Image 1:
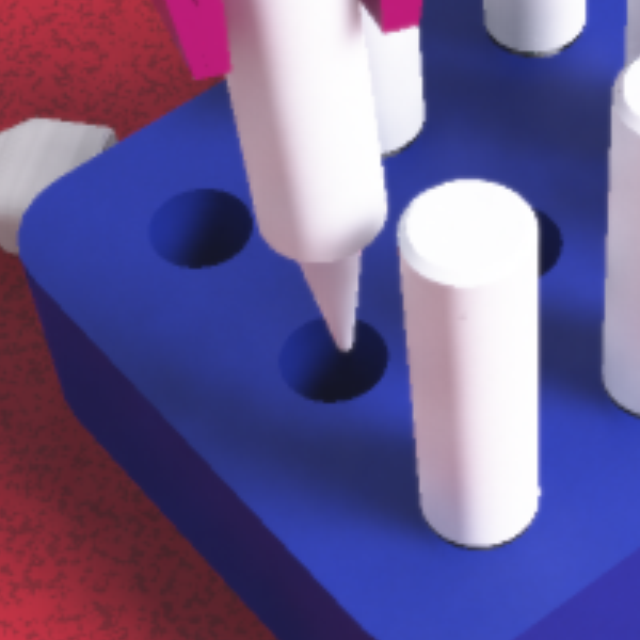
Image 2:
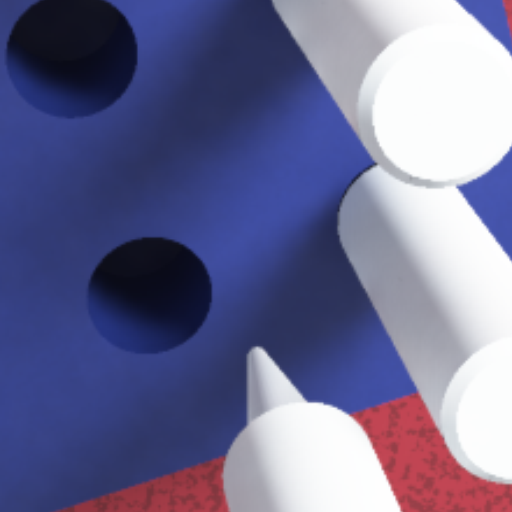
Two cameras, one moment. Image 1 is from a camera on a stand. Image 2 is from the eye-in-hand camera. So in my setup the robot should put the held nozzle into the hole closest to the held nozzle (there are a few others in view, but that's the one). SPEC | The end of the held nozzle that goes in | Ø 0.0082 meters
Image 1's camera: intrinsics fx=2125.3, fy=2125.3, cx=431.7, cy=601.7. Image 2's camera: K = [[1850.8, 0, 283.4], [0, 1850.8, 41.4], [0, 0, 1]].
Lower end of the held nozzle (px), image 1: [345, 344]
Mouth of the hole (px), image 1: [333, 358]
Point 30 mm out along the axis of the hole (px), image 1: [308, 177]
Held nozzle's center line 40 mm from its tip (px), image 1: [298, 78]
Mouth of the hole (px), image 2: [149, 296]
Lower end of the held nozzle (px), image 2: [256, 355]
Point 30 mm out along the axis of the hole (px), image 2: [182, 433]
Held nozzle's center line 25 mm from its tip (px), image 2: [306, 493]
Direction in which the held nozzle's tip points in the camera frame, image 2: [-0.18, -0.29, 0.94]
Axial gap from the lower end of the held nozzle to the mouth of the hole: 13.2 mm
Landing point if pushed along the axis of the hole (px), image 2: [237, 300]
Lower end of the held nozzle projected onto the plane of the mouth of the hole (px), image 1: [354, 417]
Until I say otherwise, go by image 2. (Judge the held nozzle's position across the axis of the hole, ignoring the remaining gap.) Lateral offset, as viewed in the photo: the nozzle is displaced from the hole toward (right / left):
Right
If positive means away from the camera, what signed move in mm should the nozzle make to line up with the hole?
-3.2 mm
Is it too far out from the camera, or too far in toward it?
Too far out from the camera, 3.2 mm.
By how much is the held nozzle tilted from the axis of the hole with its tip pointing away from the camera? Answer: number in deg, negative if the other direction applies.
-2
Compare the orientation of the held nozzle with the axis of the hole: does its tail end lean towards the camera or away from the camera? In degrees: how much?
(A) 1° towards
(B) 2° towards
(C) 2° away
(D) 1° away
C
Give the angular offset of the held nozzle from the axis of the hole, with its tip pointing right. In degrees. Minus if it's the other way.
0
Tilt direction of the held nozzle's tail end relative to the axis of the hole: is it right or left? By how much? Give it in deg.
0°
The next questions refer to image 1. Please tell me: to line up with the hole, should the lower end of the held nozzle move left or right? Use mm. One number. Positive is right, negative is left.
-1.5
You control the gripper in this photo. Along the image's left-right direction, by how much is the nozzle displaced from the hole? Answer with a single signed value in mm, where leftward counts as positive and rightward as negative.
-1.5 mm
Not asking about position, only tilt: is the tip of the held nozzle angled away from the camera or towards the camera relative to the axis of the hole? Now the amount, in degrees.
Away, 1°
